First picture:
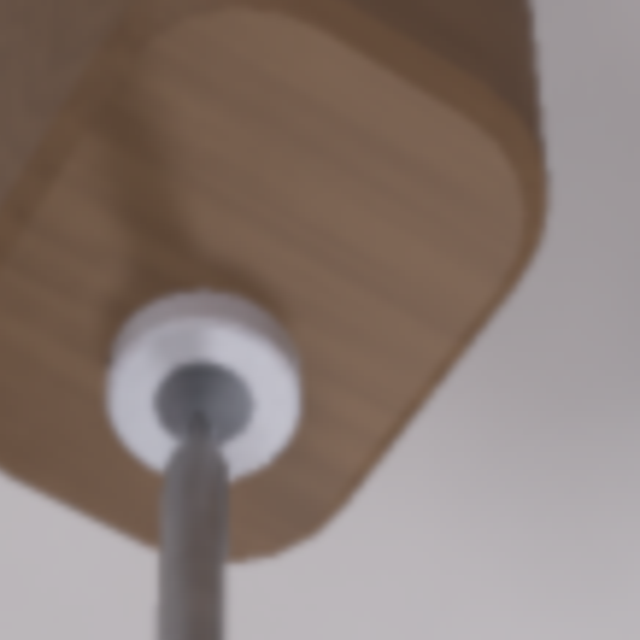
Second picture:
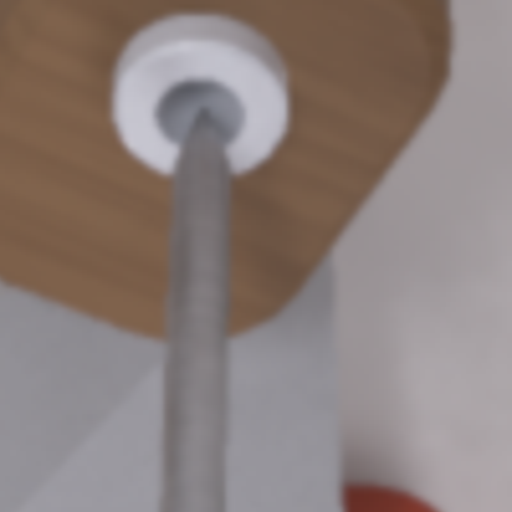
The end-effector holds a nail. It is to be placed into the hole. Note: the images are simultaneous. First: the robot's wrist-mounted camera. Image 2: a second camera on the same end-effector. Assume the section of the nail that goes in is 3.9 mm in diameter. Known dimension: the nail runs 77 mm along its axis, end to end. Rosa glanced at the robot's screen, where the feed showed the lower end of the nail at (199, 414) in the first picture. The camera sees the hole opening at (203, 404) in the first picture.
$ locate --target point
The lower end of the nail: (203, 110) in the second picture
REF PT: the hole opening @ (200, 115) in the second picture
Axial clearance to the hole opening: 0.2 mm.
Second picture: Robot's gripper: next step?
It's lined up and straight, so guide it straight in.
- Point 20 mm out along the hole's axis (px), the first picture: (195, 615)
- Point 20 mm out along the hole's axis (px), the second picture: (194, 326)
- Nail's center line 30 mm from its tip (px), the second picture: (194, 437)
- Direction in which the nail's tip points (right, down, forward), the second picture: [0.00, -0.84, 0.55]
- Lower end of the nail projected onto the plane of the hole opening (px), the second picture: (203, 108)
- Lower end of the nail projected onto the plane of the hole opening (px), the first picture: (199, 413)
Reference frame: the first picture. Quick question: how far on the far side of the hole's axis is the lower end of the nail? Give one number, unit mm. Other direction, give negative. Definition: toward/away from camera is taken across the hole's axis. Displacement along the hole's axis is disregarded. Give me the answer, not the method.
0.6
